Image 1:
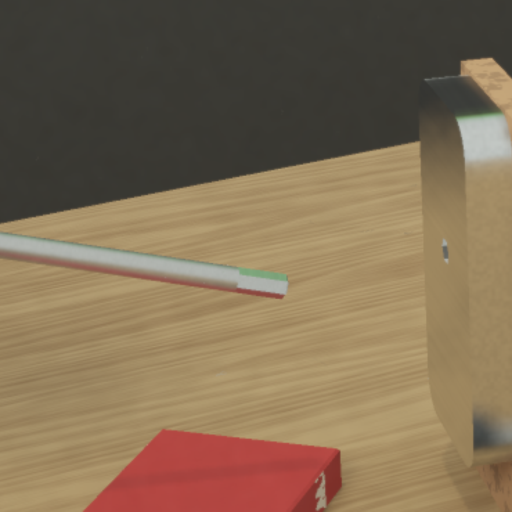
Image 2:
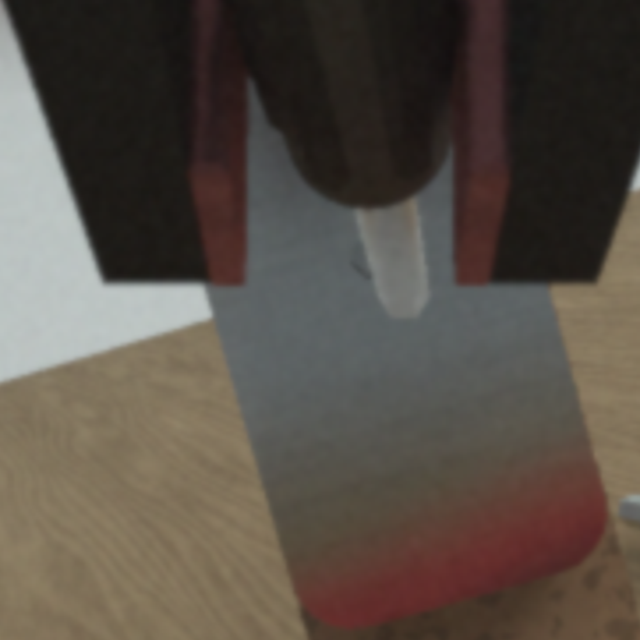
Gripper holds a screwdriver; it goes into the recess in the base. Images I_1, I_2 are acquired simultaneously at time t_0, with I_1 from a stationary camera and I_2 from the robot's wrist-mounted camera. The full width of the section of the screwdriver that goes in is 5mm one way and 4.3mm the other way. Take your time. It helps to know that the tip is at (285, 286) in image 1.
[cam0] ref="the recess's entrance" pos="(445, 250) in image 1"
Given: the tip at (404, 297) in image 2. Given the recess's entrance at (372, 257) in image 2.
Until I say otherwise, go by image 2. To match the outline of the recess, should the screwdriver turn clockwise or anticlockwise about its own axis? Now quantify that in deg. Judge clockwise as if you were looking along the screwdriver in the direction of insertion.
16 deg anticlockwise
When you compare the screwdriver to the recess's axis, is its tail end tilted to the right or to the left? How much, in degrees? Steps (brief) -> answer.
Tip at (404, 297)
50 mm back along its center line: (377, 168)
If it were straight, that would be at (421, 351)
The difference has a component of 43.7 px to the left
At about 13.25 px/mm, that's 43.7 / 13.25 = 3.3 mm
Its tail end leans asin(3.3 / 50) = 4° that way, so its tip points to the right
Answer: 4 deg left
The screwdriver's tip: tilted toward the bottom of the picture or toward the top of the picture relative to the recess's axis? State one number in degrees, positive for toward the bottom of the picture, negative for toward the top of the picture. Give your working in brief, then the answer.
Tip at (404, 297)
50 mm back along its center line: (377, 168)
If it were straight, that would be at (421, 351)
The difference has a component of 181.0 px toward the top of the picture
At about 13.25 px/mm, that's 181.0 / 13.25 = 13.7 mm
Its tail end leans asin(13.7 / 50) = 16° that way, so its tip points toward the bottom of the picture
Answer: 16
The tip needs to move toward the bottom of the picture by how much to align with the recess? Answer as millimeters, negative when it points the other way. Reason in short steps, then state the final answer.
Tip at (404, 297), recess at (372, 257)
Gap along the axis ≈ 32.7 mm
Pushed straight in, it lands at (397, 274)
Its miss has a component of 16.8 px toward the bottom of the picture
Scale that way ≈ 8.75 px/mm
Offset = 16.8 / 8.75 = 1.9 mm
Answer: -1.9
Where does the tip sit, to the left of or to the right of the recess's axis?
right
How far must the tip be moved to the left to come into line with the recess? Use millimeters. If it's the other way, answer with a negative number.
2.8
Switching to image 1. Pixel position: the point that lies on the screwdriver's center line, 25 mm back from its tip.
(159, 268)
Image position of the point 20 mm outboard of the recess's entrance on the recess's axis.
(346, 262)
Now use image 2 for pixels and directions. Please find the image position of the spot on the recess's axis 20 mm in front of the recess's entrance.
(374, 269)
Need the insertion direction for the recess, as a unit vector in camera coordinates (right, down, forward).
[0.00, -0.13, 0.99]
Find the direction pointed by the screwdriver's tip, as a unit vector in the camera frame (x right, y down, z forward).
[0.07, 0.15, 0.99]
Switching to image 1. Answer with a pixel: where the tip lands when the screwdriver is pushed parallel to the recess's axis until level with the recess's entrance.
(448, 266)
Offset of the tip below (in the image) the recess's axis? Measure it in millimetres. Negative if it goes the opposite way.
3.3
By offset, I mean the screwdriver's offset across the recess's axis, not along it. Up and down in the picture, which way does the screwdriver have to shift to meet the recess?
Up
